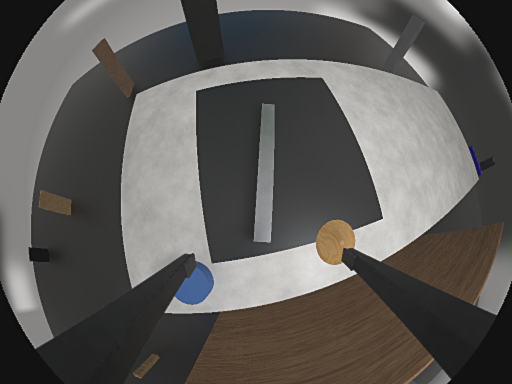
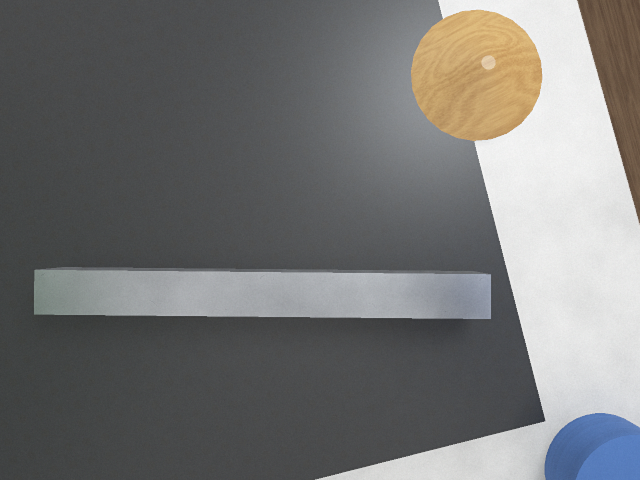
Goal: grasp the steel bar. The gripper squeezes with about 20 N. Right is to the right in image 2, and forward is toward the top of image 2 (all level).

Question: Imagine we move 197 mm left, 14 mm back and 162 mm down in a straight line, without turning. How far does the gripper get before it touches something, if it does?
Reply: All the way
